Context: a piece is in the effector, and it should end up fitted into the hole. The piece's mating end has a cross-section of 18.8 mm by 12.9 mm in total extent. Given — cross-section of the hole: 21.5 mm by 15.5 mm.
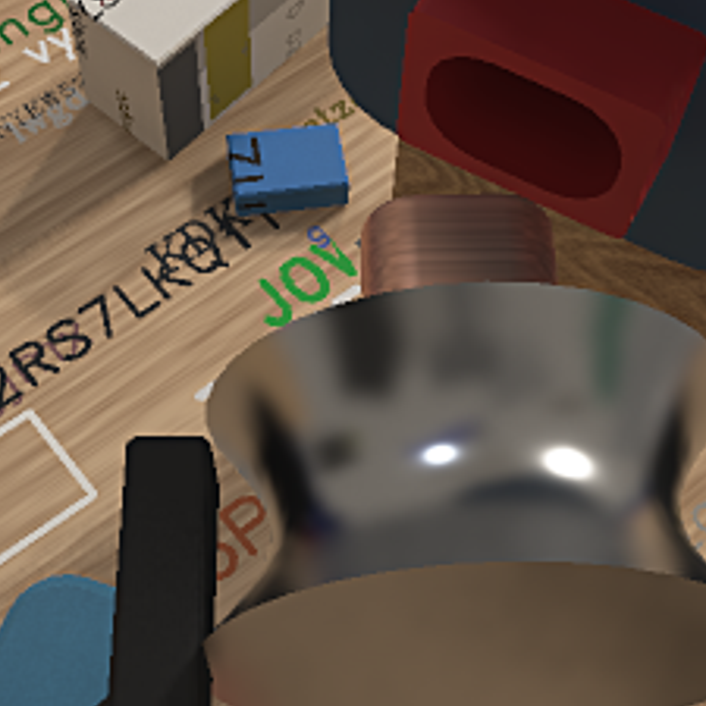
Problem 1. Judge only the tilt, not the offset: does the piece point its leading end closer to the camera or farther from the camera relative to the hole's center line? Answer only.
Farther
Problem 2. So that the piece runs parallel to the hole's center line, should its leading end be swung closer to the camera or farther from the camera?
Closer
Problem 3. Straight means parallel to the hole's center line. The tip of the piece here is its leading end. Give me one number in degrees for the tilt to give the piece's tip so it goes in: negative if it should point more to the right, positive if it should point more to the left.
-28°
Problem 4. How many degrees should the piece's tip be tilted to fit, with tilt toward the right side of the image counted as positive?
28°
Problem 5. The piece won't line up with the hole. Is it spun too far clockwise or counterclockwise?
It's spun 3° too far counterclockwise.
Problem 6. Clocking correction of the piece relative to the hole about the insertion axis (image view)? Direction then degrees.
CW 3 deg
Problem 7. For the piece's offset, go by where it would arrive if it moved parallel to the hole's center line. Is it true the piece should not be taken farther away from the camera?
Yes
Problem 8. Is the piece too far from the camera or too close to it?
Too far from the camera, by 3.6 mm.
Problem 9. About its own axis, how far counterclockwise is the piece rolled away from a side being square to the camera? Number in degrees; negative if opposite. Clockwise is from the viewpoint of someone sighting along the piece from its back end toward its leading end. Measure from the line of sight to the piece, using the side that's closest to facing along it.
-5
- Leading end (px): (455, 231)
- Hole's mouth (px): (520, 130)
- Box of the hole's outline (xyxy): [425, 56, 621, 198]
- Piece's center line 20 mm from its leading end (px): (467, 409)
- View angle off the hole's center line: 53 degrees
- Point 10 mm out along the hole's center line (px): (477, 201)
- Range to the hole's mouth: 14.5 cm
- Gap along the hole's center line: 12.0 mm
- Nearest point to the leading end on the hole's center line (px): (468, 216)
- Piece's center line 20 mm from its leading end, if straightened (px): (360, 389)
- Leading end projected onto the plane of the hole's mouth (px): (506, 146)
